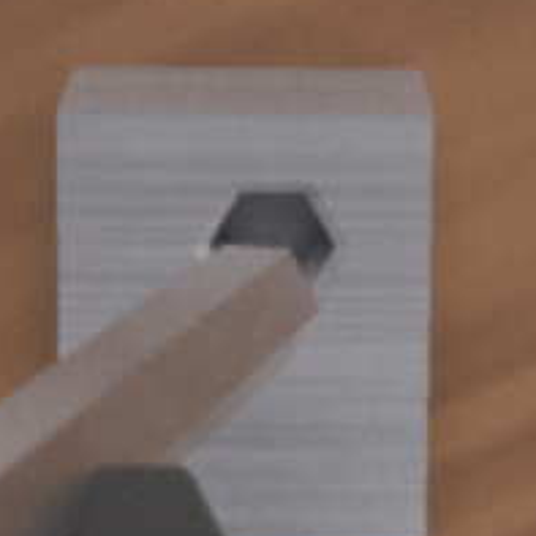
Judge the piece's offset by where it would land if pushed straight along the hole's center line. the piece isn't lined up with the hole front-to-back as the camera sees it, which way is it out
forward, toward the camera
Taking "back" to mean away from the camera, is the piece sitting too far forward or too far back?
too far forward
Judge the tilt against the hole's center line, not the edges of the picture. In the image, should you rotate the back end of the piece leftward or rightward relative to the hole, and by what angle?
Rightward, 15°
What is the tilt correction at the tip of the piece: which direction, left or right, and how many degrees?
Left, 15°
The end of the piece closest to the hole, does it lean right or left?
It leans right.
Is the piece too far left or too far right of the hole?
left
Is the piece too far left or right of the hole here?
left
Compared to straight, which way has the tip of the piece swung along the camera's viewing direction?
Away from the camera
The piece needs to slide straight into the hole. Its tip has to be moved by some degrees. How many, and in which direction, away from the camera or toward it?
4 degrees, toward the camera.
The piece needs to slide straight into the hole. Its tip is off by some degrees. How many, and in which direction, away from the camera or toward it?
4 degrees, away from the camera.
